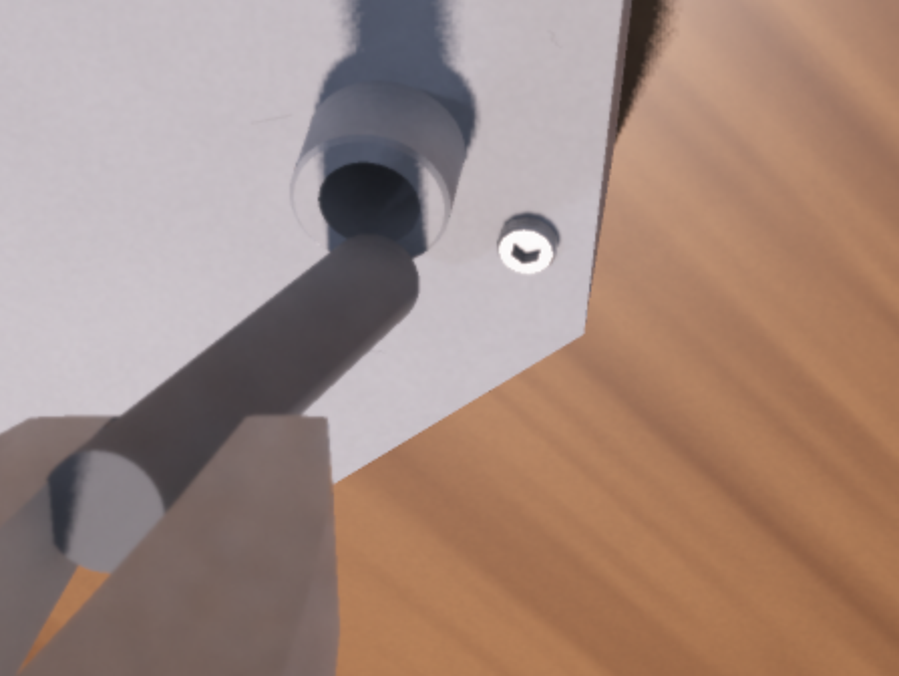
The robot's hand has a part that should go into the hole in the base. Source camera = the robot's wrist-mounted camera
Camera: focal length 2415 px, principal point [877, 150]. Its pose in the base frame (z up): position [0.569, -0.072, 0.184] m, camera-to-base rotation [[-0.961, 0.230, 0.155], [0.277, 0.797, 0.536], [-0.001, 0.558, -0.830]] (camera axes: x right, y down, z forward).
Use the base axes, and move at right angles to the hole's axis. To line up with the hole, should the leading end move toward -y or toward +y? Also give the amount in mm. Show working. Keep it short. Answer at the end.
Move to the right ≈ -1.8 mm, along [-0.81, 0.58, 0.00]
Move away from the viewer ≈ -5.8 mm, along [0.58, 0.81, 0.00]
y: -1.8 × 0.58 + -5.8 × 0.81 = -5.7 mm
Answer: 5.7 mm -y
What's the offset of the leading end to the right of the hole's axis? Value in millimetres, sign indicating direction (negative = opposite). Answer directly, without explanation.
1.8
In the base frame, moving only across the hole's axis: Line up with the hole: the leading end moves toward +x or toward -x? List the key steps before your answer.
Move to the right ≈ -1.8 mm, along [-0.81, 0.58, 0.00]
Move away from the viewer ≈ -5.8 mm, along [0.58, 0.81, 0.00]
x: -1.8 × -0.81 + -5.8 × 0.58 = -1.9 mm
Answer: -x
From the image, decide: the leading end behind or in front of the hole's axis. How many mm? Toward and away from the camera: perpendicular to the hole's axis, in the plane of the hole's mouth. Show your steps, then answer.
Leading end at [372, 280], hole at [369, 204]
Gap along the axis ≈ 1.5 mm
Pushed straight in, it lands at [375, 268]
Its miss has a component of 60.6 px away from the viewer
Scale that way ≈ 10.49 px/mm
Offset = 60.6 / 10.49 = 5.8 mm
Answer: 5.8 mm behind
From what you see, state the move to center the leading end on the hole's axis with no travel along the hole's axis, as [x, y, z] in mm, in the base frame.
[-1.9, -5.8, 0.0]
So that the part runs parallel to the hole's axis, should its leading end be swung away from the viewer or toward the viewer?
Toward
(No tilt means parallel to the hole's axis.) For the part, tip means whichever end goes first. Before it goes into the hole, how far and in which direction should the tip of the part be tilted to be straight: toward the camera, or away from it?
17° toward the camera
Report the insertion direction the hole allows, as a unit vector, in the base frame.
[0.00, 0.00, -1.00]
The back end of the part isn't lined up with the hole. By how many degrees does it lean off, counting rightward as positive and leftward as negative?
-13°
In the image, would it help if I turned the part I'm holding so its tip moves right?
No
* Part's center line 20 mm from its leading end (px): [277, 362]
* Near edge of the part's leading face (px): [388, 238]
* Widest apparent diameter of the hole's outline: 103 px
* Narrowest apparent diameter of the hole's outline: 81 px
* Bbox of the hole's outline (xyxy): [318, 162, 420, 244]
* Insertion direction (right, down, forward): [0.00, -0.56, 0.83]
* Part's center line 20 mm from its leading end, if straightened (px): [322, 455]
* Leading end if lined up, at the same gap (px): [365, 215]
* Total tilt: 22°
